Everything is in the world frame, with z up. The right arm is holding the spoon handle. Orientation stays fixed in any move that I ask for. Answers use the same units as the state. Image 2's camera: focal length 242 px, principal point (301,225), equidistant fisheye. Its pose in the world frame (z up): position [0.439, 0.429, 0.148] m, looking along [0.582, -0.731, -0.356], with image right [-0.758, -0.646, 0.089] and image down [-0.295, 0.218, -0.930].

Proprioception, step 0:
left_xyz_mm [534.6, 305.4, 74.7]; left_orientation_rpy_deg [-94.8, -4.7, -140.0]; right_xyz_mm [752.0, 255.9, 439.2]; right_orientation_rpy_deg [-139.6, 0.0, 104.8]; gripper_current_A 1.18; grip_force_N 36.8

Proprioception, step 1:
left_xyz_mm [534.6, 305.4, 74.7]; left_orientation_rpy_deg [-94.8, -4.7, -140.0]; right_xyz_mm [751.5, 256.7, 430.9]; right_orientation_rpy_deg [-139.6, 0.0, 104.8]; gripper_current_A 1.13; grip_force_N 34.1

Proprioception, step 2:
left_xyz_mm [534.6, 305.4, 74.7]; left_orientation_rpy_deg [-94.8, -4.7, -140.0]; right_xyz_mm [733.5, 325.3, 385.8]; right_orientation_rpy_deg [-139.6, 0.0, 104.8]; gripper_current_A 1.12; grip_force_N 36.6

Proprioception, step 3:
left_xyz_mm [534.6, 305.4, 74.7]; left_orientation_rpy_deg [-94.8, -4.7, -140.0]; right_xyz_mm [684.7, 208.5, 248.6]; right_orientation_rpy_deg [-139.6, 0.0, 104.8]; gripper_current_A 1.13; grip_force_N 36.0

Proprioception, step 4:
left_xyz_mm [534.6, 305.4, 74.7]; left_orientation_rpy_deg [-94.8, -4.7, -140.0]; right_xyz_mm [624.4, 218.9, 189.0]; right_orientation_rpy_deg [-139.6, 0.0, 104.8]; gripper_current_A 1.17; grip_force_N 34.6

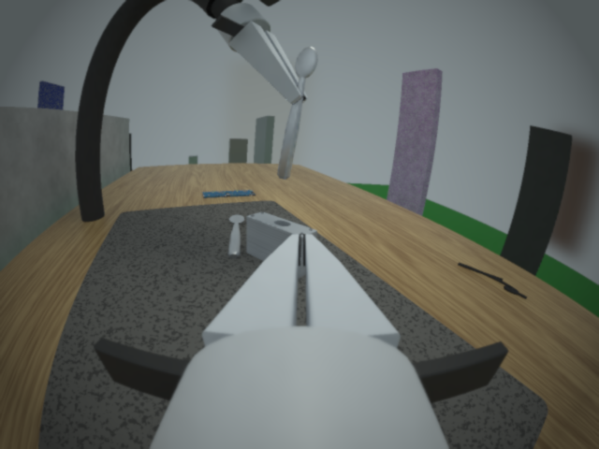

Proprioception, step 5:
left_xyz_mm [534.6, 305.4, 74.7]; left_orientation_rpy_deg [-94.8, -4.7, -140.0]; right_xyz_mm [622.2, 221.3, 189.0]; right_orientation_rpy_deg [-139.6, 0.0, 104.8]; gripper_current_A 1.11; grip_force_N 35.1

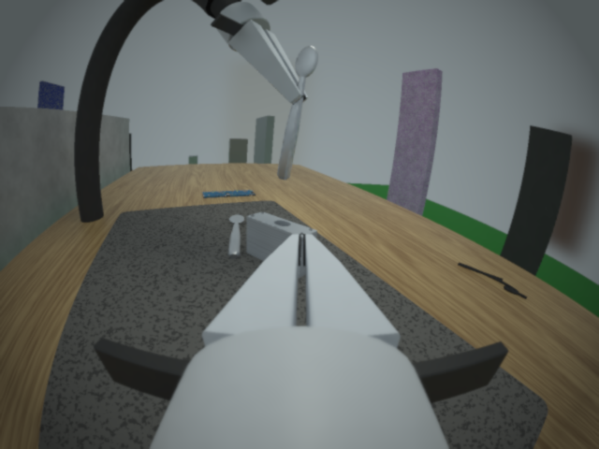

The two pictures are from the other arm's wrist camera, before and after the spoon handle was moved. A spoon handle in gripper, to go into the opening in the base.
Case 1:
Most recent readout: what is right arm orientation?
[-139.6, 0.0, 104.8]
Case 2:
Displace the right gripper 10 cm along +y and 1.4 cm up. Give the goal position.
[622.2, 321.3, 203.0]
